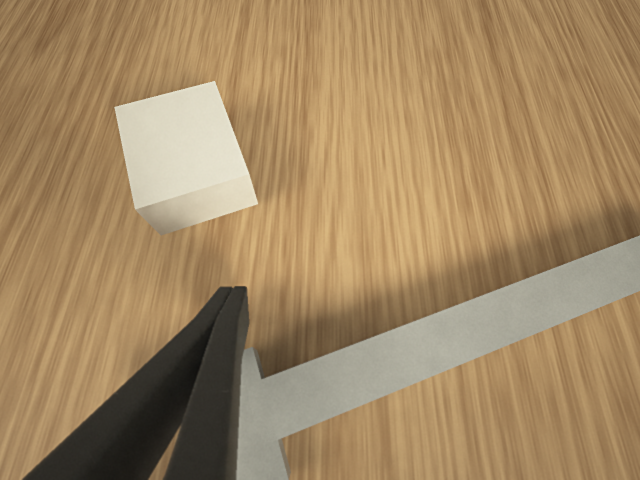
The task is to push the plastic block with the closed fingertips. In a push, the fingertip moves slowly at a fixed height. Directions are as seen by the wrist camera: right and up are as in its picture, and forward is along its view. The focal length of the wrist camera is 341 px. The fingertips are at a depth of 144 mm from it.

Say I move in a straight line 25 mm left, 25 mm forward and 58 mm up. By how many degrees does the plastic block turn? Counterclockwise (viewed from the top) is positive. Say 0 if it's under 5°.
0
